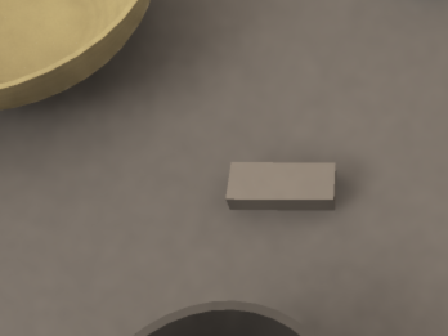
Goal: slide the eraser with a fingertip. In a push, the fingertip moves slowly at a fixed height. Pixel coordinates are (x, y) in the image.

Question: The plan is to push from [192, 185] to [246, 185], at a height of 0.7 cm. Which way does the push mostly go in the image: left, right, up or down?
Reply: right

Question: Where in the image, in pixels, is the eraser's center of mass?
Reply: [283, 186]

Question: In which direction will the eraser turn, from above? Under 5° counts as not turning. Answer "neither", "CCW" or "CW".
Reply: neither
